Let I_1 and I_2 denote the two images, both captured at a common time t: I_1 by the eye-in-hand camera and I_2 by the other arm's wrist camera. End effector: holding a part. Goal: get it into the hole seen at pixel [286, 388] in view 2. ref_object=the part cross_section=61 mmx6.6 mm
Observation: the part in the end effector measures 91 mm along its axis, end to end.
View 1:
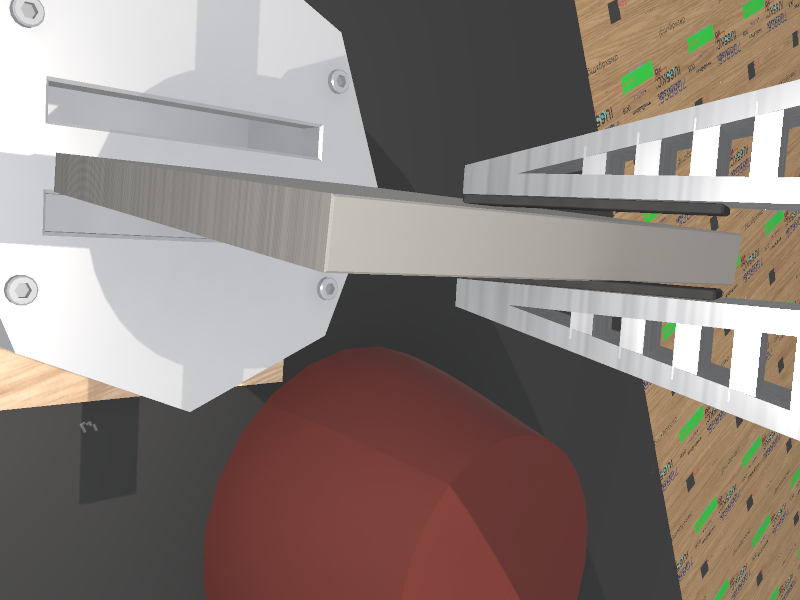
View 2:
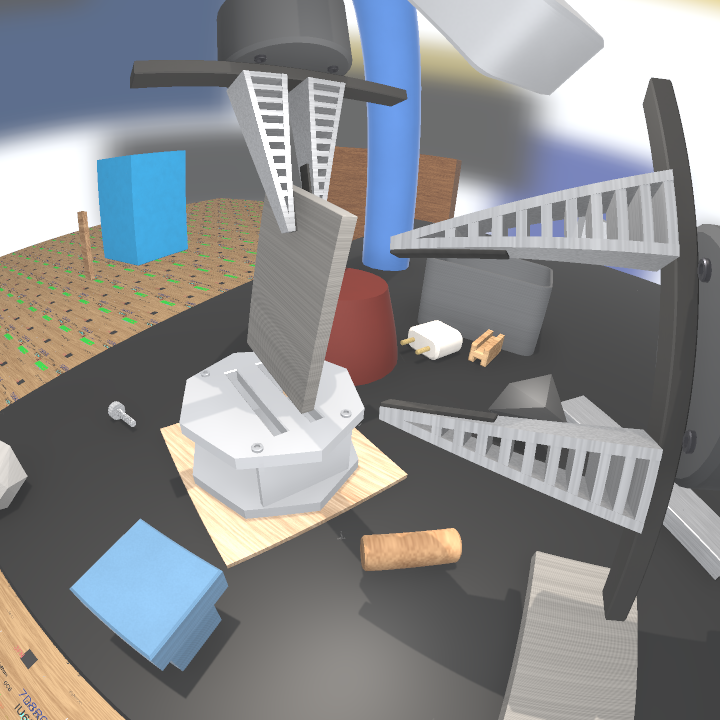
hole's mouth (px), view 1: (198,221)
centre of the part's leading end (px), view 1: (222,188)
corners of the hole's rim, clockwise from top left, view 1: (47,193), (316,213), (315,243), (46,231)
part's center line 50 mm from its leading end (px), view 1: (365,212)
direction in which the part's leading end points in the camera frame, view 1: [-0.59, -0.18, 0.79]
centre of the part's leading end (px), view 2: (276,373)
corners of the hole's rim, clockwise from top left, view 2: (256,363), (267,361), (323,416), (311,421)
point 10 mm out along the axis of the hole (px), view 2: (286,372)
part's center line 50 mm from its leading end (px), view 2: (290,283)
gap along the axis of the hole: 12.5 mm
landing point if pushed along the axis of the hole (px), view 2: (277,393)
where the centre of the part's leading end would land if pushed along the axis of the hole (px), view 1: (189,187)
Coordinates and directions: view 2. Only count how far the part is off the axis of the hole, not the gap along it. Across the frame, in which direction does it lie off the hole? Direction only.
left
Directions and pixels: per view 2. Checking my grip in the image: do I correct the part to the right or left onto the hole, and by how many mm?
Right, 4.8 mm
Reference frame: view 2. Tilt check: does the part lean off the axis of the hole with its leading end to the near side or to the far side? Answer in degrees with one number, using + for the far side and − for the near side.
5.2
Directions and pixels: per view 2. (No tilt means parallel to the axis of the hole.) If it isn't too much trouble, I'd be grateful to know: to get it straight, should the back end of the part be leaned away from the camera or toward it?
Away
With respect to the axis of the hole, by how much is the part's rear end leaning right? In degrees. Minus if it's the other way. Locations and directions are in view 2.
7.6
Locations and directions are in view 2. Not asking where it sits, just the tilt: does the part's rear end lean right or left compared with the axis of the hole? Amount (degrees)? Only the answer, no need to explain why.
right, 7.6 degrees
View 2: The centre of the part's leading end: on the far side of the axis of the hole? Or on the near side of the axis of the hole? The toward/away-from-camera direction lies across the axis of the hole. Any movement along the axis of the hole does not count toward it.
near side
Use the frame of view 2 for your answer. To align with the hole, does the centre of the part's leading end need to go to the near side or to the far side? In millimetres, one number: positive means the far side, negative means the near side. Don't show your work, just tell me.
5.3
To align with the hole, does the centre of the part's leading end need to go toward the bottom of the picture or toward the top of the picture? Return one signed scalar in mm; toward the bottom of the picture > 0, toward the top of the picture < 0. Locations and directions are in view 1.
6.8
